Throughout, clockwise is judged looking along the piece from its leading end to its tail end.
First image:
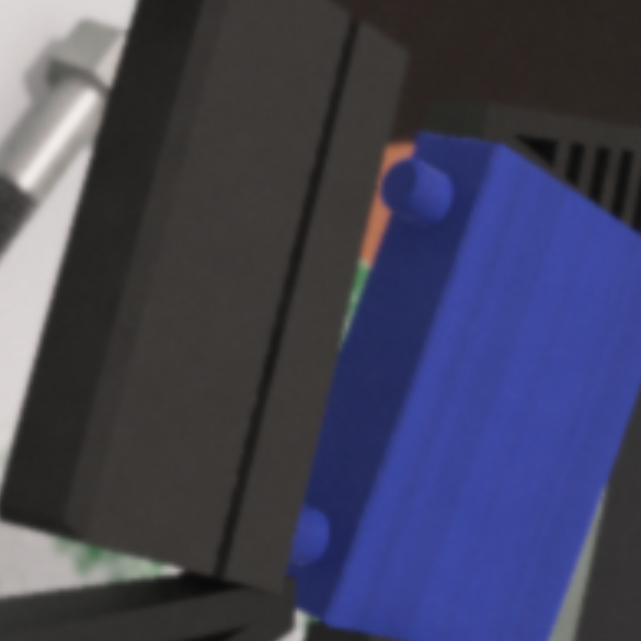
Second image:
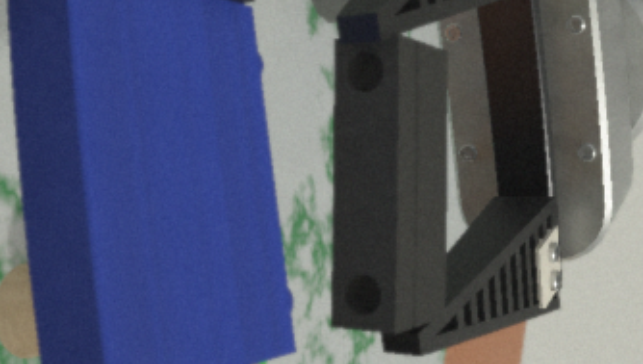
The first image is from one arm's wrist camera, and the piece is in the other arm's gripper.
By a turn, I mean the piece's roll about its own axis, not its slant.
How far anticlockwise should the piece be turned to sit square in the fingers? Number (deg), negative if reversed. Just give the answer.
+9

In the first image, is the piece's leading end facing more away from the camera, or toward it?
Toward
